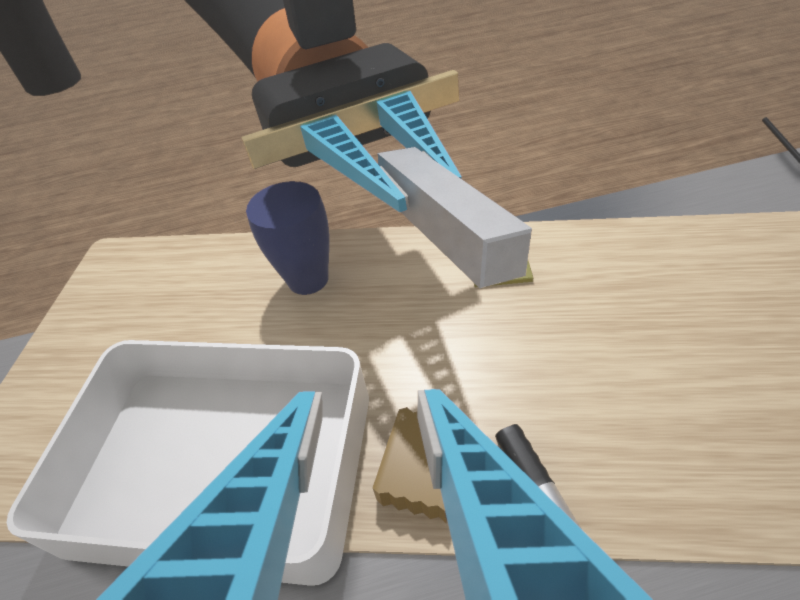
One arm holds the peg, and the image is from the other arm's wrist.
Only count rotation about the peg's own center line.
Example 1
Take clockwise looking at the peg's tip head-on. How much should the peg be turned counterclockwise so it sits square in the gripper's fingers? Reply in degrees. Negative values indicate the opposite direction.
+10
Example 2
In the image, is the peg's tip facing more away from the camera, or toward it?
Toward
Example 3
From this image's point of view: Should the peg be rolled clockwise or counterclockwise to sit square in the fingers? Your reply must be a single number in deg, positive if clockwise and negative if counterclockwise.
-10
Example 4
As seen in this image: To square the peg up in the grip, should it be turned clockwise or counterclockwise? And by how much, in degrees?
Counterclockwise, 10°
